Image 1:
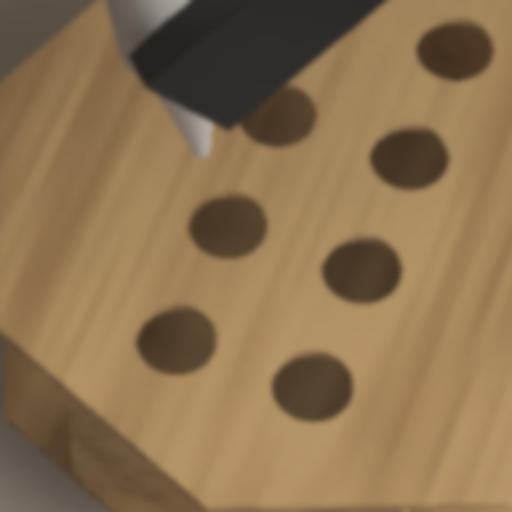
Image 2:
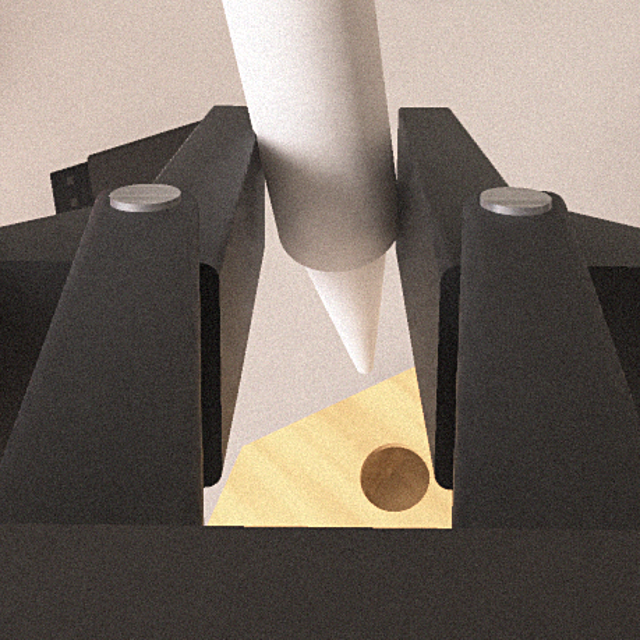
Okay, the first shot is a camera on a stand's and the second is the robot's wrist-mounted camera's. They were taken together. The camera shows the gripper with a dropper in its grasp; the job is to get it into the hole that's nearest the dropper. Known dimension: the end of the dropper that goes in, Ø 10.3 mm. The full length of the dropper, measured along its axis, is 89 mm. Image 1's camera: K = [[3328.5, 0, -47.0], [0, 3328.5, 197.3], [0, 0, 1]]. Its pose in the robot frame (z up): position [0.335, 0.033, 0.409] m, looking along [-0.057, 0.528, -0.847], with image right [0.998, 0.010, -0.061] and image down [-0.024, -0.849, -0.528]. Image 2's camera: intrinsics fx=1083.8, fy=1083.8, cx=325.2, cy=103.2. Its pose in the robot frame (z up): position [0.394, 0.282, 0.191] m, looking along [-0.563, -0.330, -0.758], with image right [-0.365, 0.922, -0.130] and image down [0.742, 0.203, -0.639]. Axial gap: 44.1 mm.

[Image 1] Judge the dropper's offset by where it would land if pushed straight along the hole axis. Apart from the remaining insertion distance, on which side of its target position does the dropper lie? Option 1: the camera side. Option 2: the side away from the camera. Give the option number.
2

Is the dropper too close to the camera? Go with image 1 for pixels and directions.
No.

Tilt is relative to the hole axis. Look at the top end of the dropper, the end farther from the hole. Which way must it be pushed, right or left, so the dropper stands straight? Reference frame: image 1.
Right

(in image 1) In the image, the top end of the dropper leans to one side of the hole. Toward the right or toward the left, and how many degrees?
Toward the left, 7°

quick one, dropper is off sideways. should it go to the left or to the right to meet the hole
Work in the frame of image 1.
to the left

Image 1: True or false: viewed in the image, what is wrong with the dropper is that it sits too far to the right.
True

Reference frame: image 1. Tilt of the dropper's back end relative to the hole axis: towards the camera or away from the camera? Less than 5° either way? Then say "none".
none

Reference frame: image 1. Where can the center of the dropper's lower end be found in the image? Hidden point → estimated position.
(201, 150)

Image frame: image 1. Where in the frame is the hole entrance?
(176, 339)

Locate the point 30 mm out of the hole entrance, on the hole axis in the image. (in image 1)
(175, 220)

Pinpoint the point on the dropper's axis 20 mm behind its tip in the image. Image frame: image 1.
(180, 65)

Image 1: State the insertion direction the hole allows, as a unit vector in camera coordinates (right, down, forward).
[0.06, 0.53, 0.85]

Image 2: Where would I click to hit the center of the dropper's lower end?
(365, 366)

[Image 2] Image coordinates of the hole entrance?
(394, 476)

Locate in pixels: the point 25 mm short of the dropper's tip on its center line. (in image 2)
(340, 230)

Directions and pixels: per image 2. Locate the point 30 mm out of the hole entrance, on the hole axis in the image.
(376, 391)

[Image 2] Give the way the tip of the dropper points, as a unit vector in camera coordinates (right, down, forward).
[0.13, 0.73, 0.67]

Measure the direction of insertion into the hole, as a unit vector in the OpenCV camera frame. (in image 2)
[0.13, 0.64, 0.76]

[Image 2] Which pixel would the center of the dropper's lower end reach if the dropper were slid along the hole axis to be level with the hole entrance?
(395, 499)

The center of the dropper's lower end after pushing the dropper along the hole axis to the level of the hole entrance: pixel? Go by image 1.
(200, 331)
